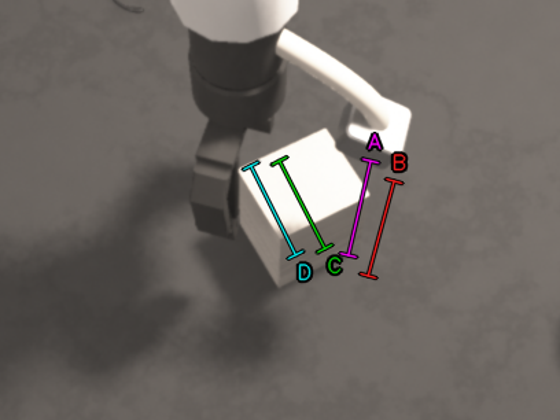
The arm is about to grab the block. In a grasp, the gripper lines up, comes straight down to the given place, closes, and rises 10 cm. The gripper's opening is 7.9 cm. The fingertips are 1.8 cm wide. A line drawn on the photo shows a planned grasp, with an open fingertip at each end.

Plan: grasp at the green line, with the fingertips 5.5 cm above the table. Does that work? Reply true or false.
true
